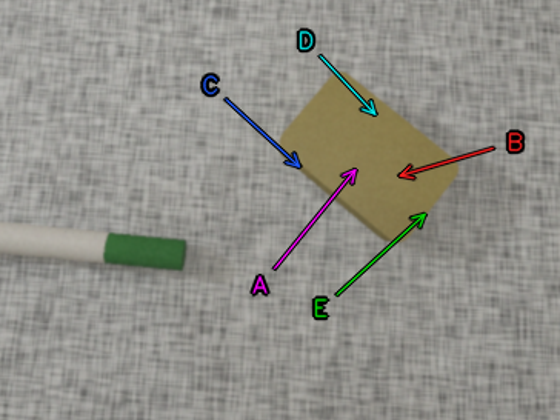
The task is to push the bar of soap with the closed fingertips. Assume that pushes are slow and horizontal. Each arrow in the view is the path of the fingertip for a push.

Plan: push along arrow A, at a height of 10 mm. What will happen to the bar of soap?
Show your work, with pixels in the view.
The push goes from (274, 268) to (355, 170).
In the view, it goes mostly up.
The center of mass is at (365, 157).
The push's line passes through the center of mass.
Pushing up, through the center of mass, slides it with almost no turn.
Answer: It slides along with almost no turn.
